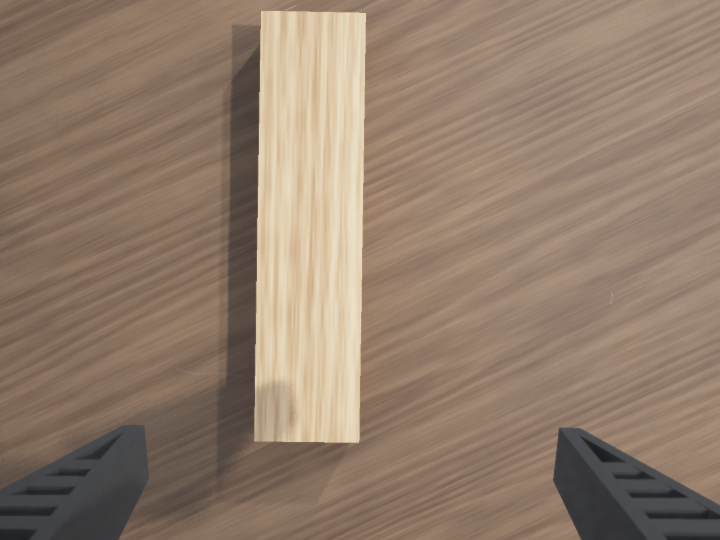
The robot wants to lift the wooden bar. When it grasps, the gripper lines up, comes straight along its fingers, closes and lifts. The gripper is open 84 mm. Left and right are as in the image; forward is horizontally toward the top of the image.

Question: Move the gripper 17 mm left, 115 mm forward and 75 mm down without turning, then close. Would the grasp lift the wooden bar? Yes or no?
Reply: No

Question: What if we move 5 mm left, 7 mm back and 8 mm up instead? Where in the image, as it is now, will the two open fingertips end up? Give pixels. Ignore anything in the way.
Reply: (105, 501) and (545, 503)
